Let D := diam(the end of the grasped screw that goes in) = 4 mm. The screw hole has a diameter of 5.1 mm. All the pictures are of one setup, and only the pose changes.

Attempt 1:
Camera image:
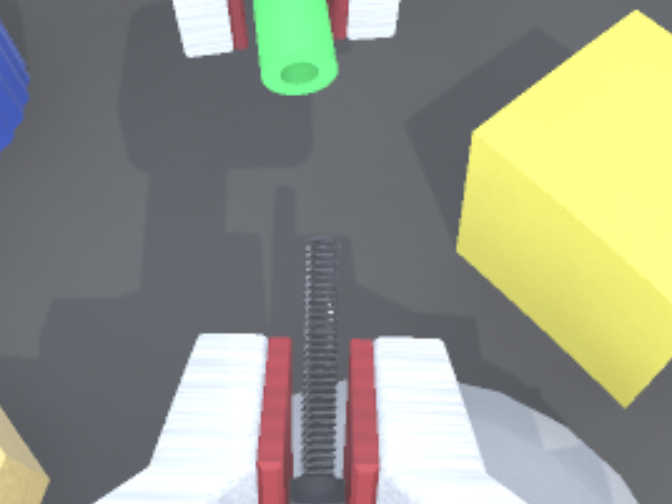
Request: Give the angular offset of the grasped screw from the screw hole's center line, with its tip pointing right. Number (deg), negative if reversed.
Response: +8
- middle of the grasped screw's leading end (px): (323, 243)
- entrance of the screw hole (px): (299, 73)
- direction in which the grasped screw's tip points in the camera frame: [0.02, -0.99, 0.17]

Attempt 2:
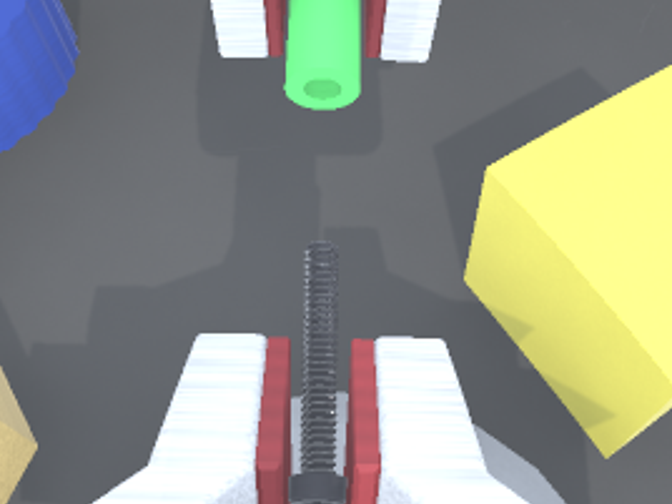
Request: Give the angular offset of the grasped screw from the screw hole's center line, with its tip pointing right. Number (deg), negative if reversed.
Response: 0
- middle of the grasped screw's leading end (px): (321, 248)
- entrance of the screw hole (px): (322, 89)
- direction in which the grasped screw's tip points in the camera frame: [0.01, -0.97, 0.24]

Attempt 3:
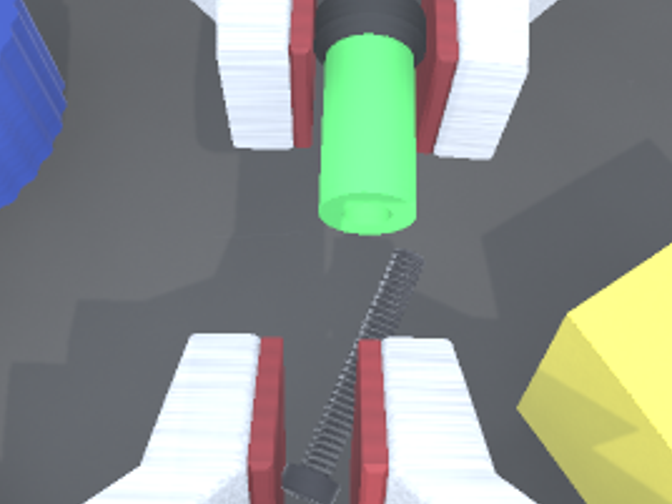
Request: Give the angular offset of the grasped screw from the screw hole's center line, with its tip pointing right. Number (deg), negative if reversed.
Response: +22
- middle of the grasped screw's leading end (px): (410, 256)
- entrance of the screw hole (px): (367, 214)
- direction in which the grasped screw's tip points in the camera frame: [0.40, -0.90, 0.15]

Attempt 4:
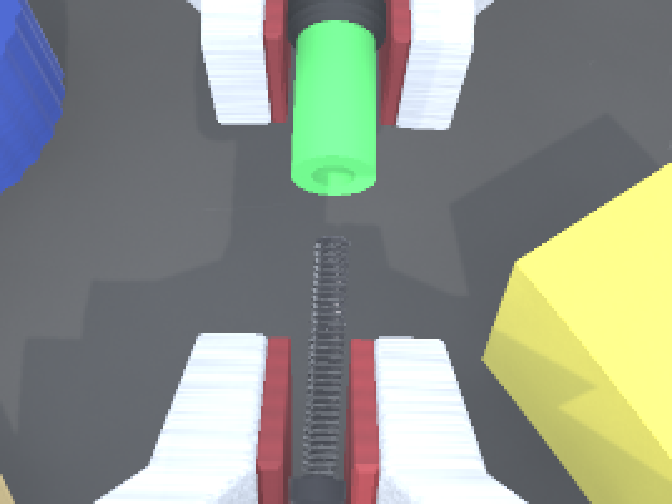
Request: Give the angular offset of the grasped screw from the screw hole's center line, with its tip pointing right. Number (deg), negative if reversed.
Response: +2
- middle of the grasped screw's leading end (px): (332, 241)
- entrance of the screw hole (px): (333, 176)
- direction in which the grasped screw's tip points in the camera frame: [0.06, -0.99, 0.13]
